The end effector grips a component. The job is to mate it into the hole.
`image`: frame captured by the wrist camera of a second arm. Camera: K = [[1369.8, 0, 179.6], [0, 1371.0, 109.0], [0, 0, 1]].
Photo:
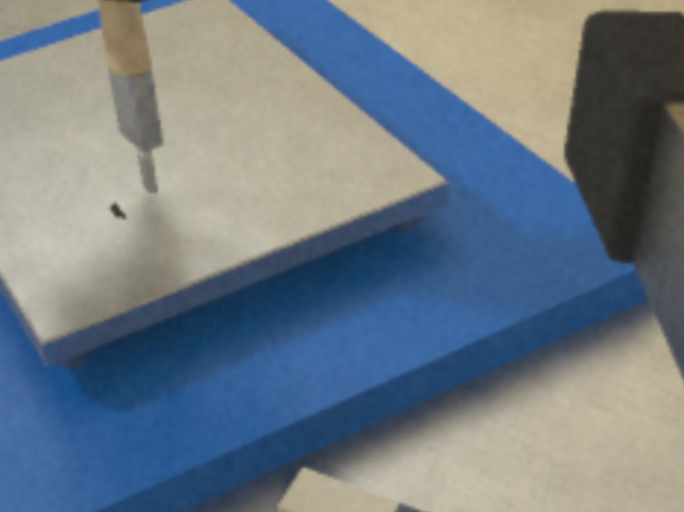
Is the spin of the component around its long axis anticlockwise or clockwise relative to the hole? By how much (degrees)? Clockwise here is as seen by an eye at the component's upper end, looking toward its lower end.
Hard to tell from this view: somewhere between 20° clockwise and 19° anticlockwise. I'd look again from closer, or from another side.

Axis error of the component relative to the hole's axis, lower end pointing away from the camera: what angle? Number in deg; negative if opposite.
-8

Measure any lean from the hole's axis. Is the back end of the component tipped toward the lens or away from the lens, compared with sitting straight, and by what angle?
Away from the lens, 8°

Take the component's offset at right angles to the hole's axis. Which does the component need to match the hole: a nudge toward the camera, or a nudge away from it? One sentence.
It needs a nudge toward the camera.

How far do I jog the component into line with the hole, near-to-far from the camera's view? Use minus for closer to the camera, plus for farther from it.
-3 mm

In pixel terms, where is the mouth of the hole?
(117, 211)

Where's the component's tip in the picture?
(149, 188)

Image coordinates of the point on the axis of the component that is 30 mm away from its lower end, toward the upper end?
(123, 29)

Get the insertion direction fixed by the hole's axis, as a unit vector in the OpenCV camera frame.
[0.11, 0.84, 0.54]

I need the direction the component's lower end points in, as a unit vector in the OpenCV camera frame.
[0.14, 0.90, 0.41]

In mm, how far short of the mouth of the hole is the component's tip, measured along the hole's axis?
2 mm

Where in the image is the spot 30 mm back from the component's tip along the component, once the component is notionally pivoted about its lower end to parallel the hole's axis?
(127, 39)

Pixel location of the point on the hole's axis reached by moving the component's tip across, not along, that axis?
(115, 203)

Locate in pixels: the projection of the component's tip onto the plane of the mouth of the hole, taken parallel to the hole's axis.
(150, 197)
